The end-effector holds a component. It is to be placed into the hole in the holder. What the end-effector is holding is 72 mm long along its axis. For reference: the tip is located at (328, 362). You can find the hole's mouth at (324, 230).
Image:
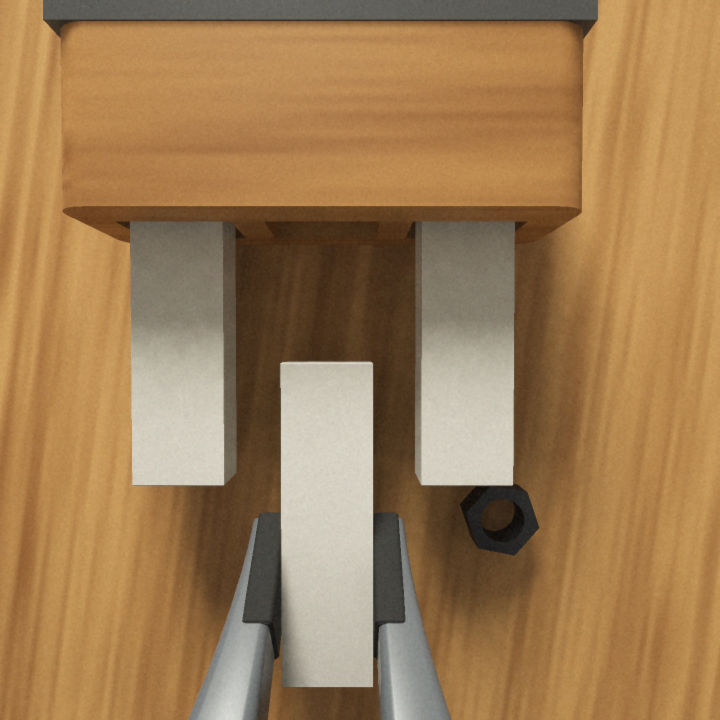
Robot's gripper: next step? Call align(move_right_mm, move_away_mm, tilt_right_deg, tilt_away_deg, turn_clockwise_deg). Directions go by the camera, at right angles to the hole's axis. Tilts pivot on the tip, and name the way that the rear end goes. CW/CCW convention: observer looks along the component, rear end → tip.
align(-0.9, 0.4, 0, 0, 0)
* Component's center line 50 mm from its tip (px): (328, 577)
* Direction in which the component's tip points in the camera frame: [0.00, -1.00, -0.03]
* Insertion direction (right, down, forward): [0.00, -1.00, -0.02]

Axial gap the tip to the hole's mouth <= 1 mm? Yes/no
No
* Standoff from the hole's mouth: 30.0 mm
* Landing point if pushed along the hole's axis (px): (328, 230)
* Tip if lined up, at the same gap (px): (324, 361)
